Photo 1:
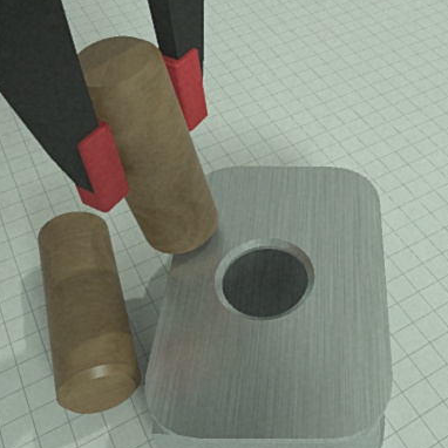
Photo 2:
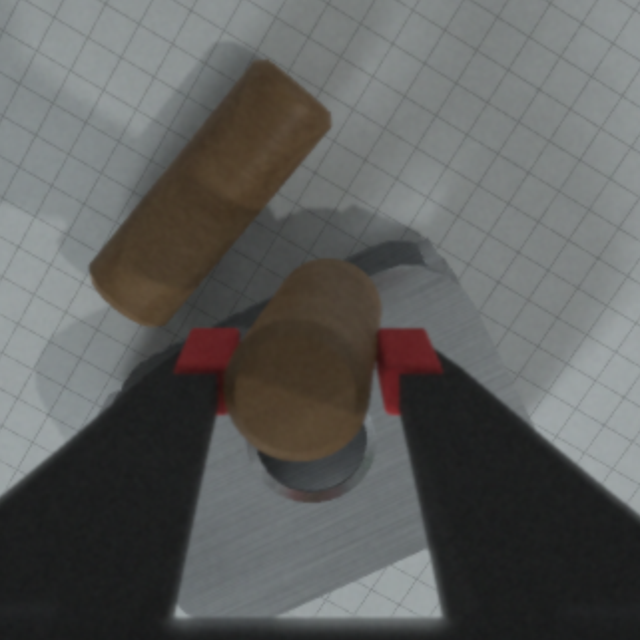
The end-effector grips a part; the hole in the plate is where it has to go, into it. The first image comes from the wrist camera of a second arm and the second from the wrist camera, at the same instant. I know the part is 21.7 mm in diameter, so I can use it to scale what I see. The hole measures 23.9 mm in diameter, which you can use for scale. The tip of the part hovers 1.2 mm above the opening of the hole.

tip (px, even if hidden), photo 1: (183, 226)
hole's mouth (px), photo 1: (264, 277)
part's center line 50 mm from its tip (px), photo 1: (127, 99)
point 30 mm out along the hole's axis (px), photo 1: (256, 203)
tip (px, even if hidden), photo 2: (328, 309)
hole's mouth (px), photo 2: (311, 443)
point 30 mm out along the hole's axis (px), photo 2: (311, 506)
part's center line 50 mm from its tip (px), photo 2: (303, 374)
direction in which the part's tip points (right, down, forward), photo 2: [0.10, -0.19, 0.98]
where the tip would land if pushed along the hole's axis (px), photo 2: (328, 307)
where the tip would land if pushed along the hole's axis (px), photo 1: (183, 229)

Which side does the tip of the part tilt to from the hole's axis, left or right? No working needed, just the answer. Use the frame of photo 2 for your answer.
right

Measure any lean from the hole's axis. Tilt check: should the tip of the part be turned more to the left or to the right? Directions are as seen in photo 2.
left

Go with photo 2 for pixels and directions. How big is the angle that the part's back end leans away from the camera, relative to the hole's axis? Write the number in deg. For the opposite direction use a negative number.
-3

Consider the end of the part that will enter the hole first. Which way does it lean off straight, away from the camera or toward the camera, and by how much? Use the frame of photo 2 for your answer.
Away from the camera, 3°

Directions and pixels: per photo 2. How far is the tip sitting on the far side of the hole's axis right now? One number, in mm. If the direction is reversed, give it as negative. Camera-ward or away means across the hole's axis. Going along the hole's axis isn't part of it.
-29.8

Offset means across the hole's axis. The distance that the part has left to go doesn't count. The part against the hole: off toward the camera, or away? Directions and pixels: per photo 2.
toward the camera

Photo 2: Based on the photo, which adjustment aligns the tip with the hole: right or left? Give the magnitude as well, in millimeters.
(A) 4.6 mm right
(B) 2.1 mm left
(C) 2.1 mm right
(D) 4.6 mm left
D

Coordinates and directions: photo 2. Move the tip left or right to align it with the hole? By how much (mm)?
left, 4.6 mm

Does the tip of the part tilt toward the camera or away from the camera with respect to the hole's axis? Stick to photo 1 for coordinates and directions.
away
